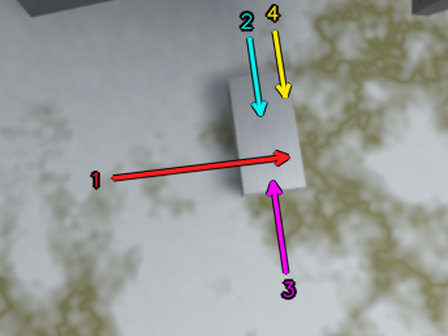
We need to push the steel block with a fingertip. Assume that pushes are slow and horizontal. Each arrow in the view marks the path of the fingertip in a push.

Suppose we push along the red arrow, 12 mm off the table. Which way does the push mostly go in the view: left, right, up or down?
right

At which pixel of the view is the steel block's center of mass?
(263, 135)

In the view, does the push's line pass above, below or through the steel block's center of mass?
Below it

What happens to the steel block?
It slides, and turns counterclockwise by about 40° (seen from above).
